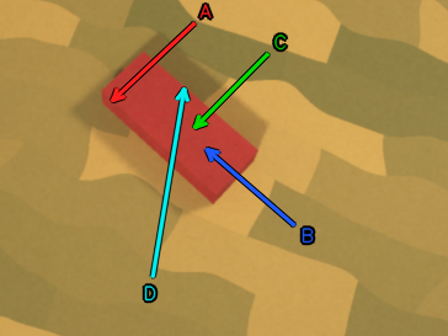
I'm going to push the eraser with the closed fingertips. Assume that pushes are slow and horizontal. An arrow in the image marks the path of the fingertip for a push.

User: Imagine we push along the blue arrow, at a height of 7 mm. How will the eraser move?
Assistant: It slides along with almost no turn.
